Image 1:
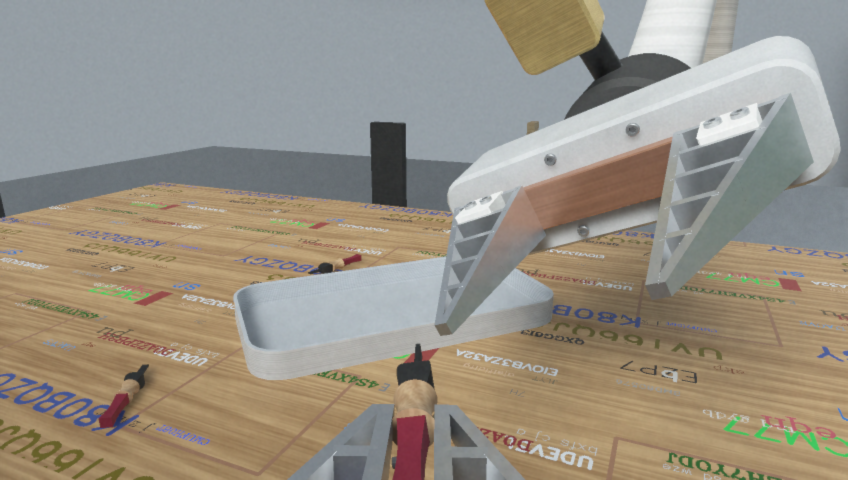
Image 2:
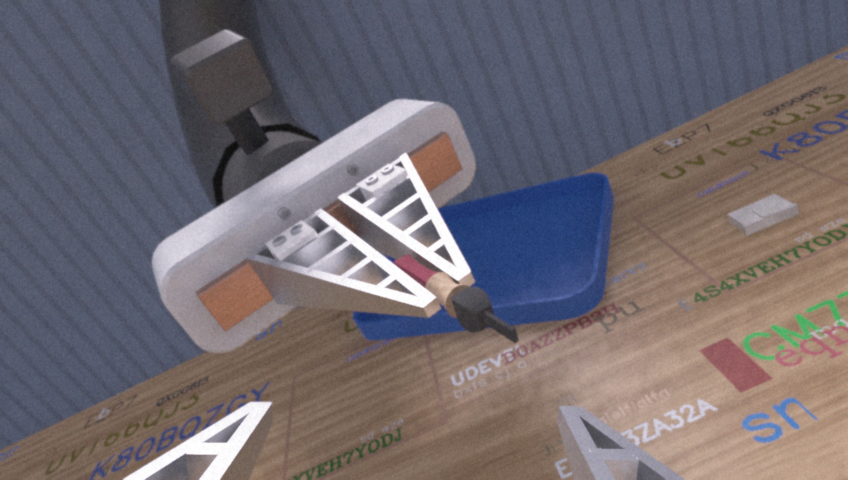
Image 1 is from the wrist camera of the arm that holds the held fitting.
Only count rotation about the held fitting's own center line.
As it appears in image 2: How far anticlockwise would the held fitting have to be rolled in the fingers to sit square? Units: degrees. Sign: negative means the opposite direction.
8

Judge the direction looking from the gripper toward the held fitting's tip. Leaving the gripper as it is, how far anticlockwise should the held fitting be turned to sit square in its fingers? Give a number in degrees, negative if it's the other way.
-8
